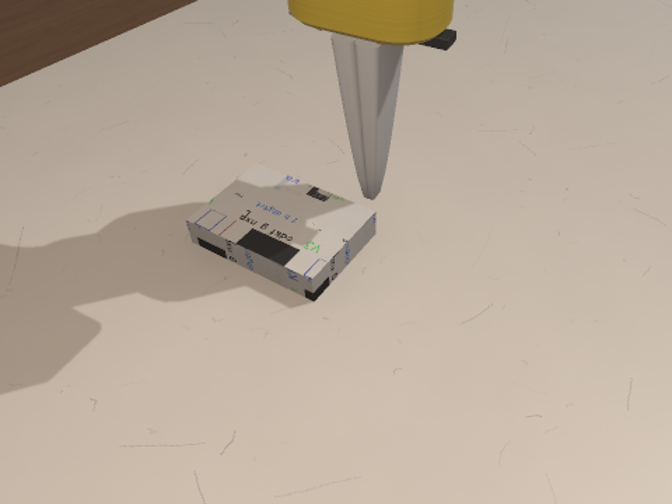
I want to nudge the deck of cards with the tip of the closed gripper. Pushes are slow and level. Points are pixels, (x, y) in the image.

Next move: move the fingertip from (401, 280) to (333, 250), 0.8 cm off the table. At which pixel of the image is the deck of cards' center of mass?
(283, 226)

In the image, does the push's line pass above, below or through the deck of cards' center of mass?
Through it

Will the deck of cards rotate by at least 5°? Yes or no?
No
